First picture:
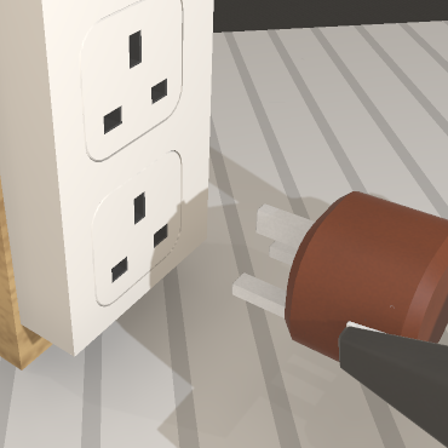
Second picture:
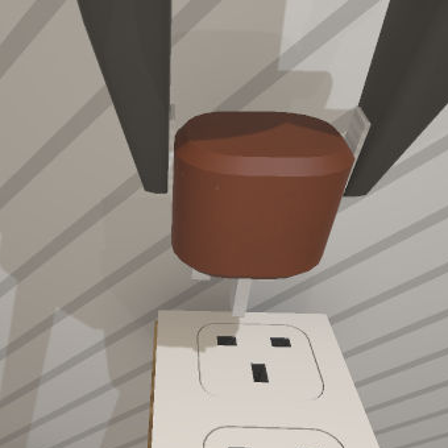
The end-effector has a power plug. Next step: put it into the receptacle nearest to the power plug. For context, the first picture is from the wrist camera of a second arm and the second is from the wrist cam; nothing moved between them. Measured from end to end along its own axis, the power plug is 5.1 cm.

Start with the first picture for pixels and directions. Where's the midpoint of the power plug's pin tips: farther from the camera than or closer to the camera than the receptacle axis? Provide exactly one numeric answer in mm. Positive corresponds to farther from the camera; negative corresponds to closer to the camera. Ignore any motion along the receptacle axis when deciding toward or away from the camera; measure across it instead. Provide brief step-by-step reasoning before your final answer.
The first picture: tip at (257, 238), receptacle at (140, 227)
The second picture: tip at (234, 294), receptacle at (256, 358)
Let g be the gap along the axis, d the offset away from the first picture's camera, and s the offset downward in the first picture
s ≈ -10.5 mm
In the first picture it looks 32.8 mm out along the axis: 0.87 g + 0.49 d + 0.01 s = 32.8
In the second picture it looks -12.1 mm across the axis (right is positive): -0.92 d + 0.39 s = -12.1
Solving: g = 32.9 mm, d = 8.7 mm
So: 8.7

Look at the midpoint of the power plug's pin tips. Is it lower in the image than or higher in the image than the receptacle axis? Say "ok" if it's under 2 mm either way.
higher
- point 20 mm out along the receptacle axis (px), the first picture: (194, 251)
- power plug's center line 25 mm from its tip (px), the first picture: (340, 271)
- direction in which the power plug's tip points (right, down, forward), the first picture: [-0.73, -0.28, 0.62]
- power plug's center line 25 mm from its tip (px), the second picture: (246, 226)
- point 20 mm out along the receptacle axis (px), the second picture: (266, 320)
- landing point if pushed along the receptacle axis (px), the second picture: (223, 361)
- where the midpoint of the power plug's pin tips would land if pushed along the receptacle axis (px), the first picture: (165, 202)

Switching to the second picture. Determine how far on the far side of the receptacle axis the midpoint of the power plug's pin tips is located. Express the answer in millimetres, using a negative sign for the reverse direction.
-5.6

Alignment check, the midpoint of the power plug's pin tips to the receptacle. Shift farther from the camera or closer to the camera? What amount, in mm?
5.6 mm farther
